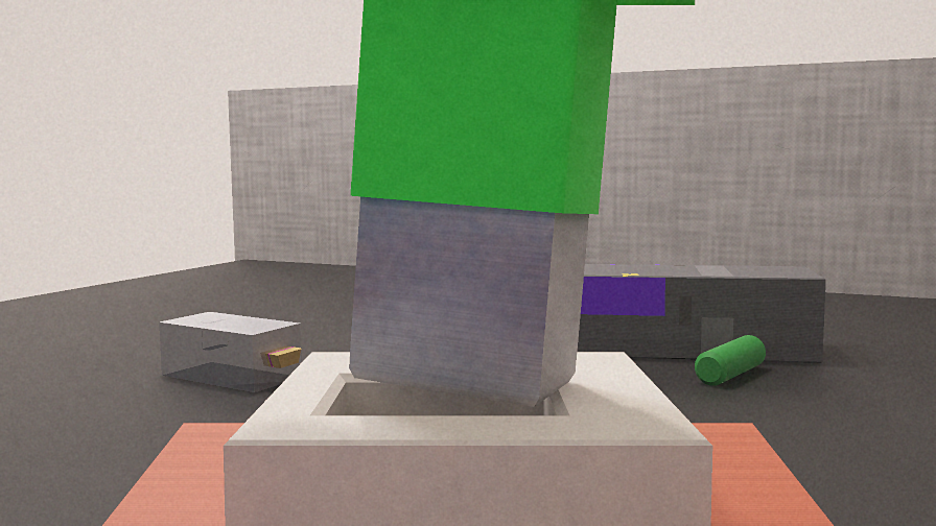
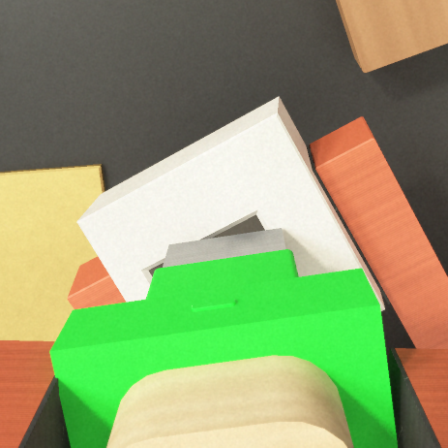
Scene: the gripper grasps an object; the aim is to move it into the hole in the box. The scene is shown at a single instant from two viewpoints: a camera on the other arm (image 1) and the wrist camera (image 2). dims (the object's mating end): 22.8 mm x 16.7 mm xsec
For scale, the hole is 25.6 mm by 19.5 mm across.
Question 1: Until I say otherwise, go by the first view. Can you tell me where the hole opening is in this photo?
[442, 392]

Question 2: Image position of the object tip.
[465, 379]

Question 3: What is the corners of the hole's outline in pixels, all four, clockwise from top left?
[345, 374], [544, 374], [559, 413], [320, 413]

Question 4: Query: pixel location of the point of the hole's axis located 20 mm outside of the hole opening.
[442, 223]

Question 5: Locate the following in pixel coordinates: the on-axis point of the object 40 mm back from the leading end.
[492, 42]

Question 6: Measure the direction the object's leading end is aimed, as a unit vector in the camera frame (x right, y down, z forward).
[-0.08, 0.99, 0.08]

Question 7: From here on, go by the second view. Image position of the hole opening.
[224, 284]

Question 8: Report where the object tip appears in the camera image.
[231, 273]

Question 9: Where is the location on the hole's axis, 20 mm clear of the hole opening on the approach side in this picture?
[215, 324]

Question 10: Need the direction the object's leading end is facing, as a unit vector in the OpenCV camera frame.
[0.04, -0.23, 0.97]

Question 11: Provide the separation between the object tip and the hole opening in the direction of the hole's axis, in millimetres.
1.1 mm

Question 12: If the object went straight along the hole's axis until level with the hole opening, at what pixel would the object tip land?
[231, 271]

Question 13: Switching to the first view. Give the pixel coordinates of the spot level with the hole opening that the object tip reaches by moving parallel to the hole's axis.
[465, 389]

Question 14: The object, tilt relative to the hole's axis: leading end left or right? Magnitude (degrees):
left, 4.5°

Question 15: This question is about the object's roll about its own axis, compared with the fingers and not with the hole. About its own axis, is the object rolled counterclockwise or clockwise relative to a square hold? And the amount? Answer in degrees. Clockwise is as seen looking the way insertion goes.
counterclockwise, 9.7°

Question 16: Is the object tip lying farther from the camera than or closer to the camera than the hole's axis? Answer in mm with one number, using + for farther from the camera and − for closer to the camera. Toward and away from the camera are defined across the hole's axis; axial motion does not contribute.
+1.6

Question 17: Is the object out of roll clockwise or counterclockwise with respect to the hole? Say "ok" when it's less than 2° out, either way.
clockwise

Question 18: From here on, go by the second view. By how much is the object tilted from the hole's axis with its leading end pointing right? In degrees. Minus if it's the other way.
-3.1

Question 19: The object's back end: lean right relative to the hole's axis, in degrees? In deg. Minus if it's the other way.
+3.1

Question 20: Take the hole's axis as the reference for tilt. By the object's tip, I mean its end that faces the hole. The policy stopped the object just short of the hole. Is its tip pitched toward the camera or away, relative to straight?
Its tip is pitched away from the camera.

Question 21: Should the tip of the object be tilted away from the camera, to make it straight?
No

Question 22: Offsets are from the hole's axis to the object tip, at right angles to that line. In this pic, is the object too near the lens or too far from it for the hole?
Too near
